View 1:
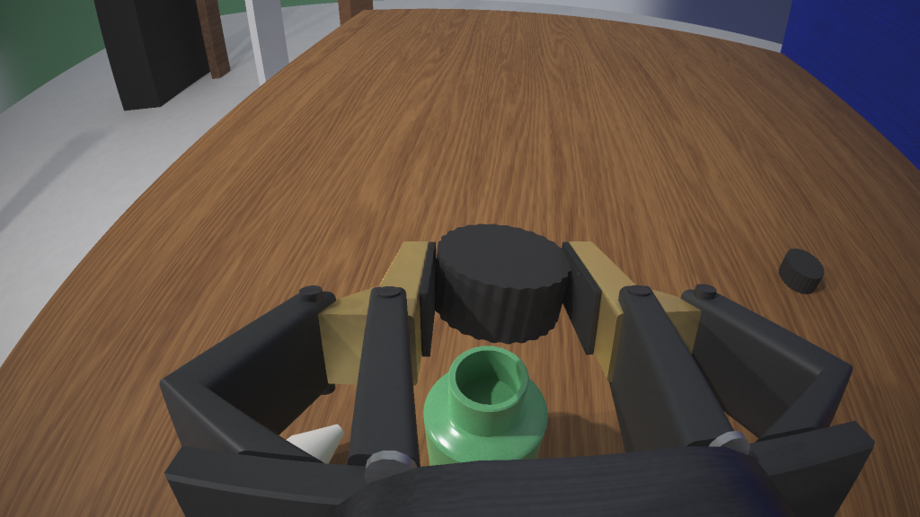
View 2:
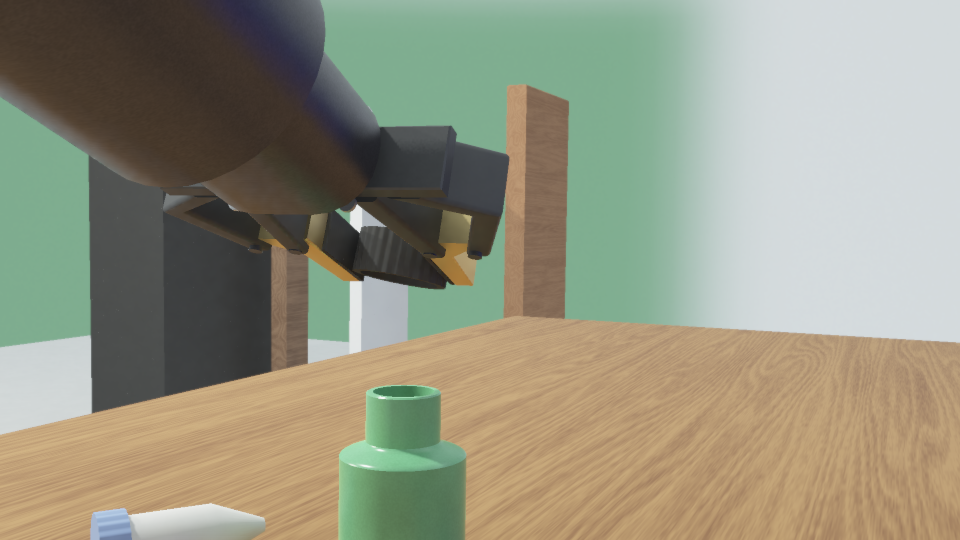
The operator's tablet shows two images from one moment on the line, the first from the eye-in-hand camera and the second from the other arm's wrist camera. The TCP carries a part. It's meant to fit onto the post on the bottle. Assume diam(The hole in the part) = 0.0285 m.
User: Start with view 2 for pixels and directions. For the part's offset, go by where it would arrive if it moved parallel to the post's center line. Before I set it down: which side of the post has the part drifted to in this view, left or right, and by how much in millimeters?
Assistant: Left, 2.1 millimeters

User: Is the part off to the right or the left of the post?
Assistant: It's off to the left.

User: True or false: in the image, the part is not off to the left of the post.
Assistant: False

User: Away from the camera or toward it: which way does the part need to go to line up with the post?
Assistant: away

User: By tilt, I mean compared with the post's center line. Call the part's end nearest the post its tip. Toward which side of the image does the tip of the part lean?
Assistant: Left

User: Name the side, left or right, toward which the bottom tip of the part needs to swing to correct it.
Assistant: right

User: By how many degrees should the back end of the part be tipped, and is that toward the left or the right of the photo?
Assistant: 11°, toward the left.

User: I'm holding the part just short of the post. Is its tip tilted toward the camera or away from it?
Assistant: Toward the camera.
